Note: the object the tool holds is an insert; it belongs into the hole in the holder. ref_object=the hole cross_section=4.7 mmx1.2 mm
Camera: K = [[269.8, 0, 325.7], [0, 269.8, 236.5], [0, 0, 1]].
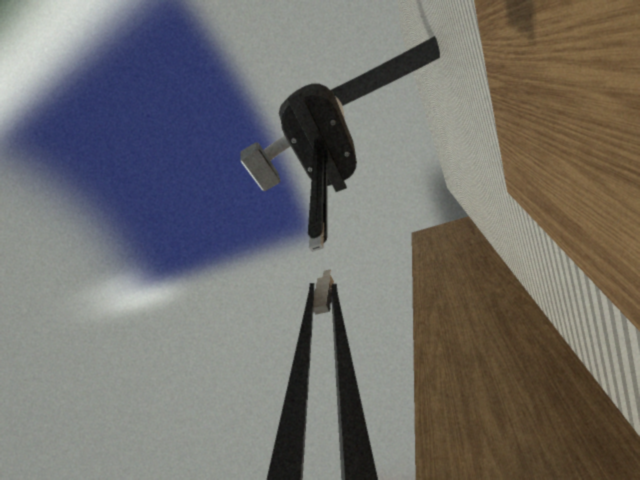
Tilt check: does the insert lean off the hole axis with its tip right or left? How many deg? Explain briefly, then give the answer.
Tip at (327, 270)
30 mm back along its center line: (320, 309)
If it were straight, that would be at (327, 318)
The difference has a component of 6.7 px left
At about 2.06 px/mm, that's 6.7 / 2.06 = 3.3 mm
Its tail end leans asin(3.3 / 30) = 6° that way, so its tip points right
Final answer: right, 6 degrees

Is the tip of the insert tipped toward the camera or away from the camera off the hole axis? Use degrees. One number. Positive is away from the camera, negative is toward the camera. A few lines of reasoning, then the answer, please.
Tip at (327, 270)
30 mm back along its center line: (320, 309)
If it were straight, that would be at (327, 318)
The difference has a component of 7.2 px toward the camera
At about 1.08 px/mm, that's 7.2 / 1.08 = 6.7 mm
Its tail end leans asin(6.7 / 30) = 13° that way, so its tip points away from the camera
Final answer: 13

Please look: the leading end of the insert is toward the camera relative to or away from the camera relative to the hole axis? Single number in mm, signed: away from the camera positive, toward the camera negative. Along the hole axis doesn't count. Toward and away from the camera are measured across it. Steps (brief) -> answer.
Tip at (327, 270), hole at (316, 247)
Gap along the axis ≈ 17.5 mm
Pushed straight in, it lands at (327, 248)
Its miss has a component of 0.0 px away from the camera
Scale that way ≈ 1.12 px/mm
Offset = 0.0 / 1.12 = 0.0 mm
Final answer: 0.0
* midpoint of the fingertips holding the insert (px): (323, 288)
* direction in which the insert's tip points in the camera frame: [0.11, -0.51, 0.85]
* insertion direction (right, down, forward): [0.00, -0.69, 0.72]
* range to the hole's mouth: 16.7 cm
